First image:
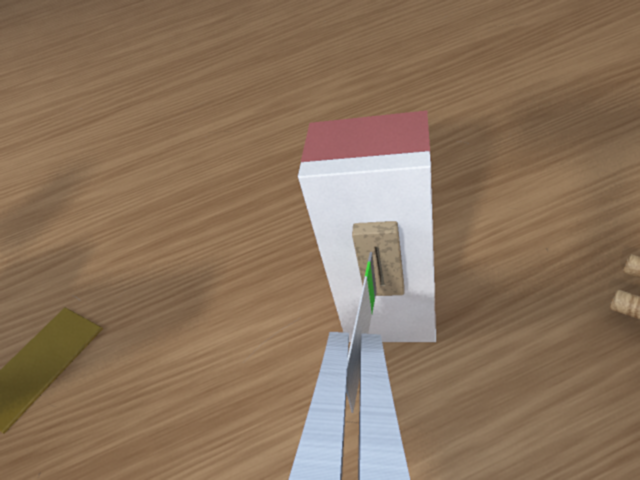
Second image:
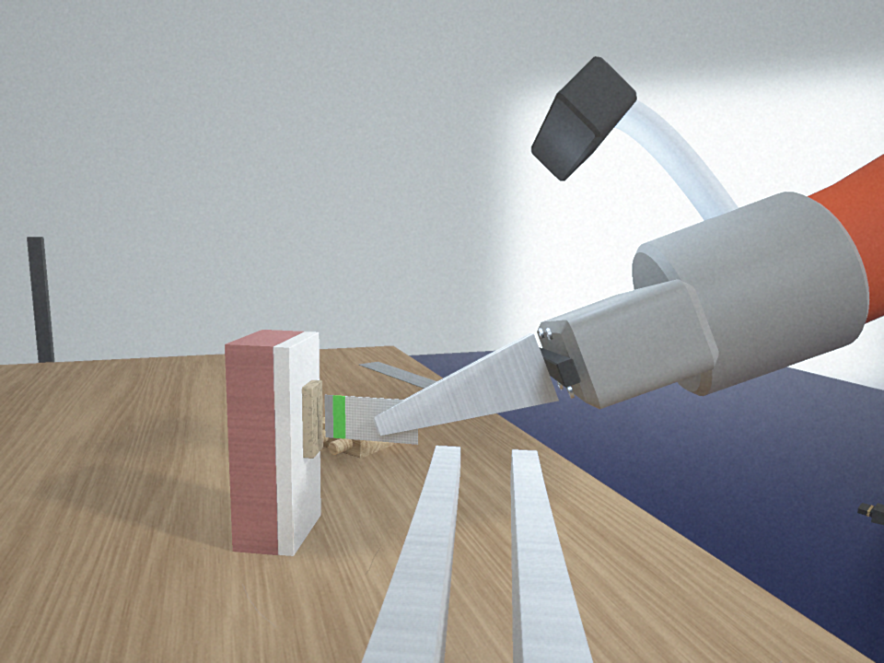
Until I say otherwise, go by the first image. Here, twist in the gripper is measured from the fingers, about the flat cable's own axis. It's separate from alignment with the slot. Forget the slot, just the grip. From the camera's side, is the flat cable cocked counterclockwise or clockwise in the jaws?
counterclockwise
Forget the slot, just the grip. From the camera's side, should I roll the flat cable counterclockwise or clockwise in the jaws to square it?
clockwise
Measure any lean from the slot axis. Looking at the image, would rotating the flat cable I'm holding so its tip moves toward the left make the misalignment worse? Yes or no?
No
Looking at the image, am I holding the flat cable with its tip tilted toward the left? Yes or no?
No
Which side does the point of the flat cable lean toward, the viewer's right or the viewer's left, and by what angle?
The viewer's right, 7°
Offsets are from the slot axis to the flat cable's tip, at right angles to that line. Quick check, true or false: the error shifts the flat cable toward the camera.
True
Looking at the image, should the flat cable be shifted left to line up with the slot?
No
